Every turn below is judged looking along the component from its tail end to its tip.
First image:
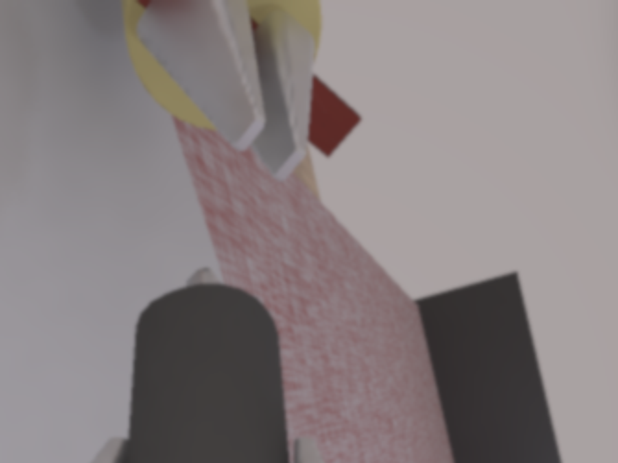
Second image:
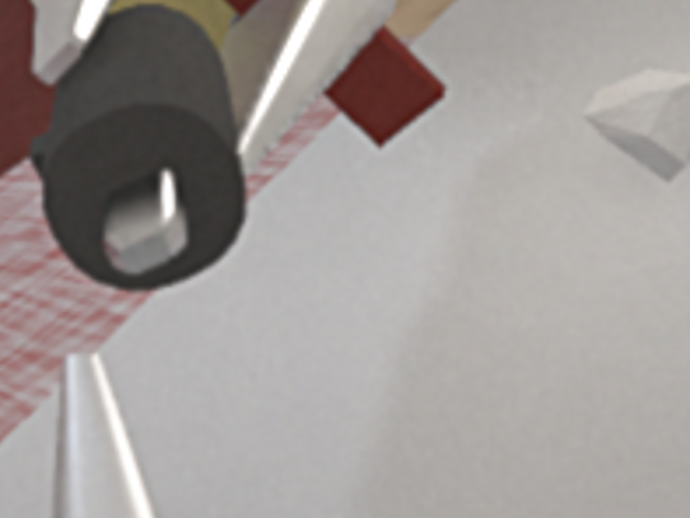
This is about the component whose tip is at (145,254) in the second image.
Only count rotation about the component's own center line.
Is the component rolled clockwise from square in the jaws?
no
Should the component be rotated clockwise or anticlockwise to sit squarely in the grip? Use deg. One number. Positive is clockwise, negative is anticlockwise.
22.0
